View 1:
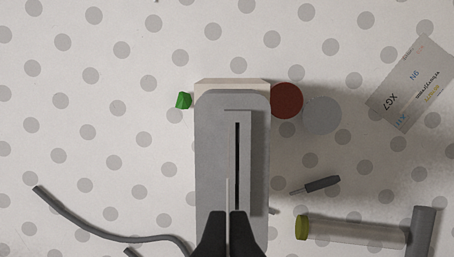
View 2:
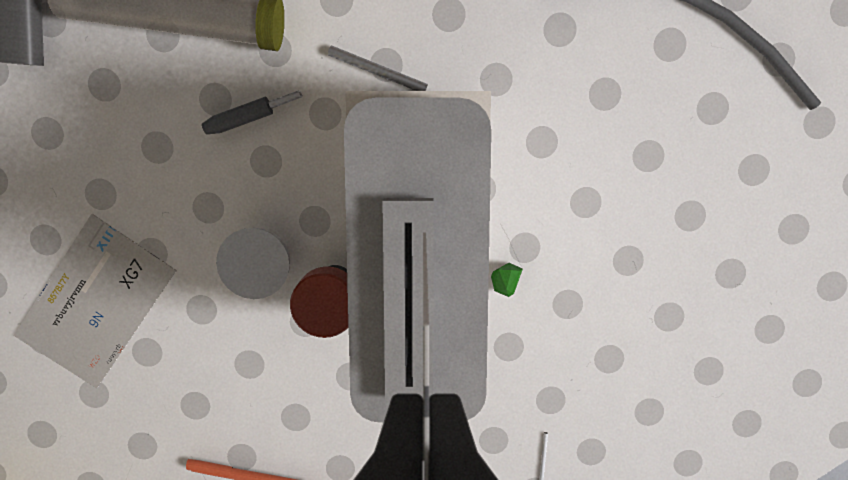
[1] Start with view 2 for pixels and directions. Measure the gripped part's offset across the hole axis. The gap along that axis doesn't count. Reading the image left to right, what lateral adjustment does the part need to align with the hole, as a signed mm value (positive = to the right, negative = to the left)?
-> -5.1 mm
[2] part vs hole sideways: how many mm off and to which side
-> 5.1 mm, right
